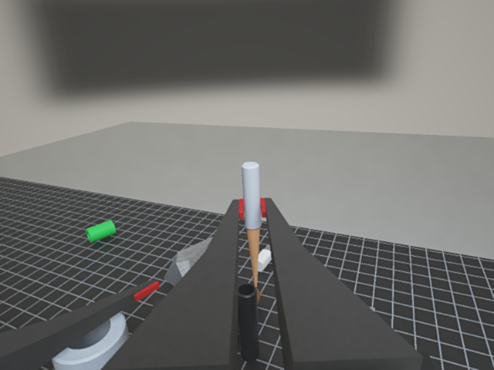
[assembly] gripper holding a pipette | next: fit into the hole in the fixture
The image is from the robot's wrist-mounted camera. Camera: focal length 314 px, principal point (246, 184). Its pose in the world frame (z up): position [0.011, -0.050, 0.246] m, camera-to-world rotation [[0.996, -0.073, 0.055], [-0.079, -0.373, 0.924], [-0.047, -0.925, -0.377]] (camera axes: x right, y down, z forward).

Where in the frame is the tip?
(255, 286)

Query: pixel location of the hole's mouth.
(246, 289)

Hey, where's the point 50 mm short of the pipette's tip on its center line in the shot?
(252, 214)

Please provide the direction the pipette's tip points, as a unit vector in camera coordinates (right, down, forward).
[0.05, 0.92, 0.38]

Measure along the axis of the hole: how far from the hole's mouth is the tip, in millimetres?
2.0 mm

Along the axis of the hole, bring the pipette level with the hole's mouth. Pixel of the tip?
(255, 288)

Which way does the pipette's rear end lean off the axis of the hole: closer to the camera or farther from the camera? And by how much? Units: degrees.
0.0 degrees

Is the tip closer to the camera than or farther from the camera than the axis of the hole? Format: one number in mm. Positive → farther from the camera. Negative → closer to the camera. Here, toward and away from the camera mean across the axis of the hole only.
0.2

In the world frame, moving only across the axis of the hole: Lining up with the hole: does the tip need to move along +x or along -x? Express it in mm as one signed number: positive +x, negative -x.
-6.0

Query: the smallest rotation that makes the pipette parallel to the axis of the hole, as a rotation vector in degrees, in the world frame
[0, 0, 0]

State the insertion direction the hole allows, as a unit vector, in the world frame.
[0.00, 0.00, -1.00]
